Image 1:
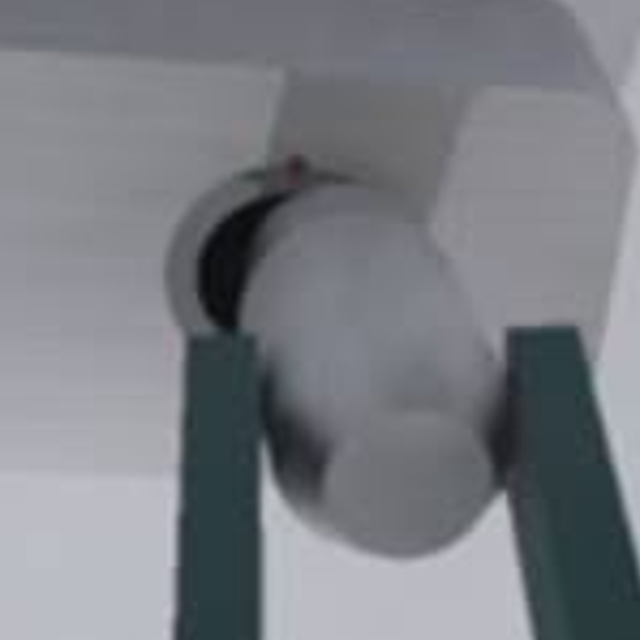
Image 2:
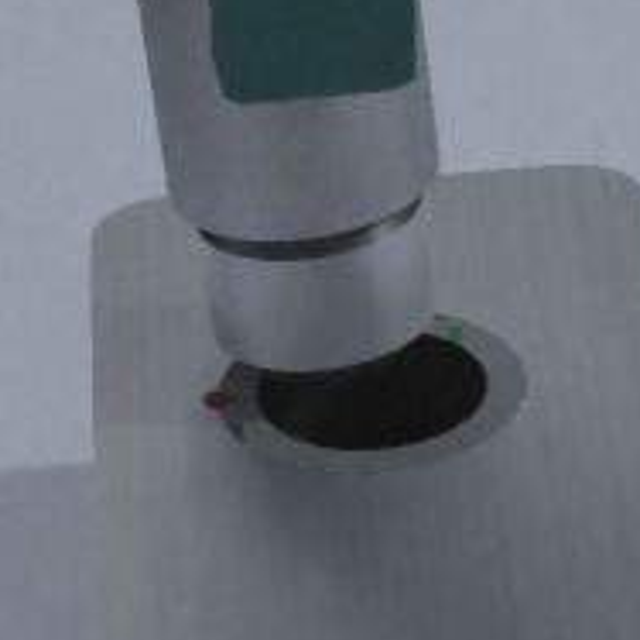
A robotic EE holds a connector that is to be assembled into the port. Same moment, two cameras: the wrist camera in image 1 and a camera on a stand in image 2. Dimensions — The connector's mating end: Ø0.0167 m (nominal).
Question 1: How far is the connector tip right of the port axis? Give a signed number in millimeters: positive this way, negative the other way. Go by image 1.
4.8
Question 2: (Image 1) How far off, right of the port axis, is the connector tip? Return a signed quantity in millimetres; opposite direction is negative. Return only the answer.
4.8
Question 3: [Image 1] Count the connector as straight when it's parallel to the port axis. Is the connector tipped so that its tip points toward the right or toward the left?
Its tip points toward the left.
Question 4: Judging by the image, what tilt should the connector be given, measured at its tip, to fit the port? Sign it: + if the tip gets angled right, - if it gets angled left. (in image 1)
3.1°
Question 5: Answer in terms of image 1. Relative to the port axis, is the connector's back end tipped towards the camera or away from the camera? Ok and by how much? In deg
Towards, 2.7°
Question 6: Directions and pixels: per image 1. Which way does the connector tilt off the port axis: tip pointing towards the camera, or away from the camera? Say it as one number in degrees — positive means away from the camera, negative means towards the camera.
2.7
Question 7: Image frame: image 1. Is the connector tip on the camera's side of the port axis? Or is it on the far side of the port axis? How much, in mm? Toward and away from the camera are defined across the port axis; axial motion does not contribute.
Camera's side, 1.8 mm
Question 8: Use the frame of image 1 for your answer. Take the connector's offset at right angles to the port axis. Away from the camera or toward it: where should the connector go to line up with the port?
Away from it
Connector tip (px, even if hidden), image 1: (333, 258)
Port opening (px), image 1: (285, 276)
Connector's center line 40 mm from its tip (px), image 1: (397, 453)
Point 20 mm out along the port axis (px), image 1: (298, 376)
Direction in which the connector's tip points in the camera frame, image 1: [-0.11, -0.43, 0.89]
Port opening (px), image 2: (371, 389)
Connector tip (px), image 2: (328, 345)
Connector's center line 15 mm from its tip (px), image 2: (302, 163)
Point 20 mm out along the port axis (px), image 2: (354, 148)
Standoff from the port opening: 1.6 mm
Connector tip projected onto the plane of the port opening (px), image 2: (330, 363)
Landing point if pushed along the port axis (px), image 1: (331, 251)
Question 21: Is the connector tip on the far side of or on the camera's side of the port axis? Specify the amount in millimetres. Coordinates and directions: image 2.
Far side, 4.1 mm
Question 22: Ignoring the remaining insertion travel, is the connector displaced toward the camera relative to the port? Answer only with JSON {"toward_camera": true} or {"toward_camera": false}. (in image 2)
{"toward_camera": false}
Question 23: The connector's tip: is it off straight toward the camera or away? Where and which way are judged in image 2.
Toward, by 2.4°.
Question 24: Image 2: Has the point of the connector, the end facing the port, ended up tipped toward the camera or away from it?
Toward the camera
